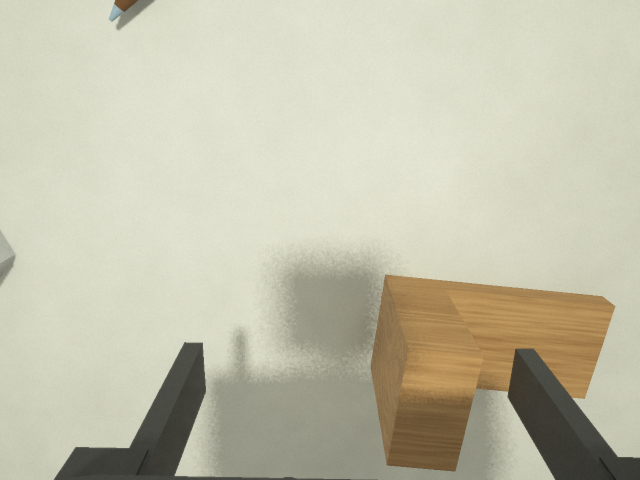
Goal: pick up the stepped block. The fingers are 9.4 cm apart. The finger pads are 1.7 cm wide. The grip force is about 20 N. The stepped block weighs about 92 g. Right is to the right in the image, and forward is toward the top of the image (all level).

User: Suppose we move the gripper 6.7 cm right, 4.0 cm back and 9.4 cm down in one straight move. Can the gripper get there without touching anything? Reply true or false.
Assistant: false

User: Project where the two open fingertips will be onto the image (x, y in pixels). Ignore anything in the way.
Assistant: [382, 329] and [564, 332]

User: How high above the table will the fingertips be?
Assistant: 0.0 cm
